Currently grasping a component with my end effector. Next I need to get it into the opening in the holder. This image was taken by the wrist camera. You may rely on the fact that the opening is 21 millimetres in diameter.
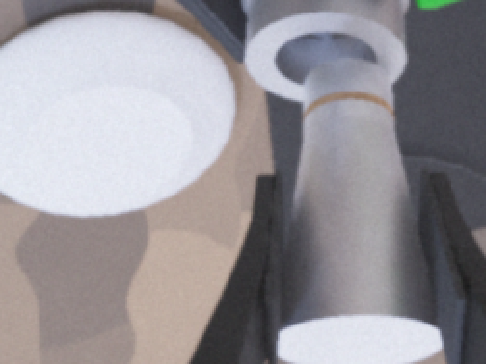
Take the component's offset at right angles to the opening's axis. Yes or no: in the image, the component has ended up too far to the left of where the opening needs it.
No
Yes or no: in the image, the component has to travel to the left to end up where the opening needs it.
Yes
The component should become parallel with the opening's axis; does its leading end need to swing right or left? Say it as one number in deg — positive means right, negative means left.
1
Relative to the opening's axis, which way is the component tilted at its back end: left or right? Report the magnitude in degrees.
right, 1 degree
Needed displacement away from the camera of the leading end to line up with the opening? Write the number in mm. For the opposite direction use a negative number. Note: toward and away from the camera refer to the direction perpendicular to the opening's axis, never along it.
-7
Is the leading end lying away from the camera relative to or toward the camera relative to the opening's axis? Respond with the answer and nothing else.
away
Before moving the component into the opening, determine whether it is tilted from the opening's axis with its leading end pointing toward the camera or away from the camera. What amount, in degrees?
away, 3 degrees
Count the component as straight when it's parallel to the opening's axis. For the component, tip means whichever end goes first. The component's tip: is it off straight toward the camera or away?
Away, by 3°.
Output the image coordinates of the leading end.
(347, 83)
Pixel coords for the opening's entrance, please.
(325, 61)
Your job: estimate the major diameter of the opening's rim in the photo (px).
103 px
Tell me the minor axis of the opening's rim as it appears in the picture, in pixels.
58 px
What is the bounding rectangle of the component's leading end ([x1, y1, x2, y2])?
[306, 58, 388, 106]
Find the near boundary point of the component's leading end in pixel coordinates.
(347, 58)
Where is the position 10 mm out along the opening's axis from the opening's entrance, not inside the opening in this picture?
(325, 103)
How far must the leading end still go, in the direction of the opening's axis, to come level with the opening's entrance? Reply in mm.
1 mm
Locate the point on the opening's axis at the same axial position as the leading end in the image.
(325, 65)
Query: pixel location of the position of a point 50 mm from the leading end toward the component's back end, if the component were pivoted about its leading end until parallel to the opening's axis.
(351, 318)
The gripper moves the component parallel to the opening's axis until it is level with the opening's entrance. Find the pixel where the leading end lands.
(347, 80)
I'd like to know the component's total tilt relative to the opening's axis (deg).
3 degrees
